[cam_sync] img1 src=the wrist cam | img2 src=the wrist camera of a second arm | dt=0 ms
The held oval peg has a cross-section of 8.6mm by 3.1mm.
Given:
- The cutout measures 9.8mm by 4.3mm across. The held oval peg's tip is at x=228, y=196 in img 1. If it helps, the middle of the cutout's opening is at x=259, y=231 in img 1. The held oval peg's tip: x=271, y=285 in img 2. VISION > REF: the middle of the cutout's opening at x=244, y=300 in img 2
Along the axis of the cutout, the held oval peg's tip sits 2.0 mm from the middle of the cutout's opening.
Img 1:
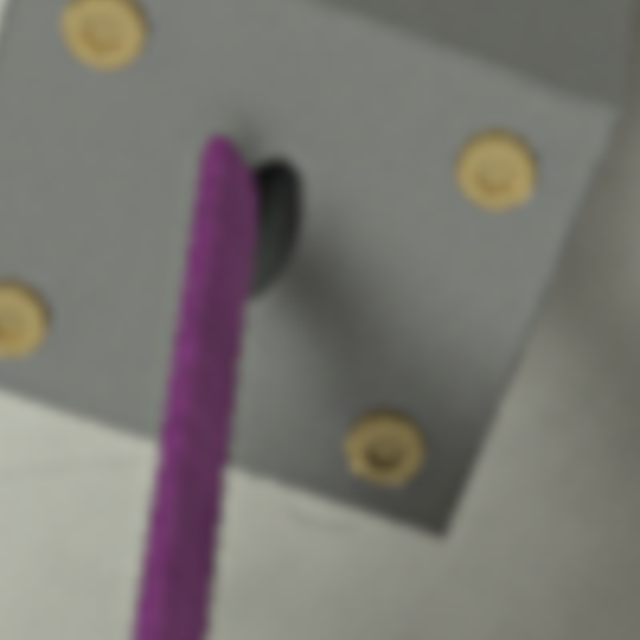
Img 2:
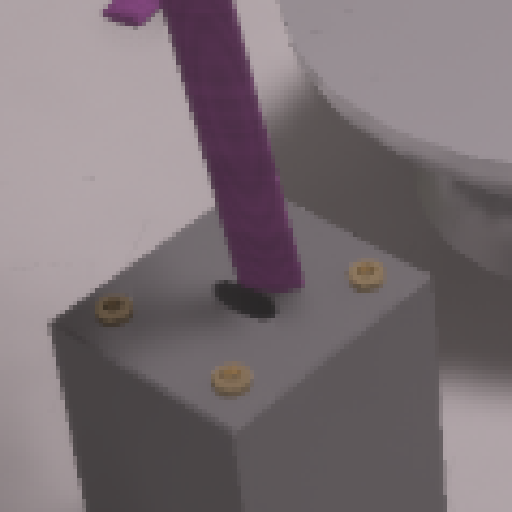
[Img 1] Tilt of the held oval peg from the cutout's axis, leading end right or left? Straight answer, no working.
Left
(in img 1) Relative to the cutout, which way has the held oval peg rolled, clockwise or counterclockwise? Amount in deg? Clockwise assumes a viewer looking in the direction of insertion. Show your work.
Across its leading end, its midline runs from x=208, y=197 to x=247, y=195
Matched to the cutout, that would run from x=209, y=190 to x=246, y=202
So it's rolled about 23° counterclockwise
Answer: 23° counterclockwise
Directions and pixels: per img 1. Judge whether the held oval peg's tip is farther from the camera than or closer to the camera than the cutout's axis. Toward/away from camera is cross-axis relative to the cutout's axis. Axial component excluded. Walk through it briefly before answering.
Img 1: leading end at x=228, y=196, cutout at x=259, y=231
Img 2: leading end at x=271, y=285, cutout at x=244, y=300
Let g be the gap along the axis, d the offset away from img 1's camera, and s the offset to the right in img 1
s ≈ -2.2 mm
In img 1 it looks -1.4 mm out along the axis: 0.46 g + 0.89 d + 0.01 s = -1.4
In img 2 it looks 1.3 mm out along the axis: 0.76 g + 0.47 d - 0.46 s = 1.3
Solving: g = 2.0 mm, d = -2.6 mm
Answer: Closer
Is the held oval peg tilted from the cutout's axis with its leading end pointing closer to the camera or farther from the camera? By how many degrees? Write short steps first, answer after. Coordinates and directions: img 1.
Leading end at x=228, y=196
30 mm back along its center line: x=186, y=515
If it were straight, that would be at x=150, y=467
The difference has a component of 39.2 px farther from the camera
At about 17.37 px/mm, that's 39.2 / 17.37 = 2.3 mm
Its tail end leans asin(2.3 / 30) = 4° that way, so its leading end points closer to the camera
Answer: 4° closer
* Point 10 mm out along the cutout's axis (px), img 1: x=237, y=313
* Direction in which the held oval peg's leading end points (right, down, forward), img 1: [-0.09, -0.61, 0.78]
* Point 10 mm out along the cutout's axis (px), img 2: x=236, y=234
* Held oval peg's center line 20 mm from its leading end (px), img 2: x=237, y=153
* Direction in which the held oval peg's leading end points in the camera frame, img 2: [0.12, 0.78, 0.61]
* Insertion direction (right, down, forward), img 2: [0.02, 0.80, 0.60]
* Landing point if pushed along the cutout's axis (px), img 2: x=273, y=297
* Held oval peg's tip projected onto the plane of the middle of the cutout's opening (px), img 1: x=232, y=181
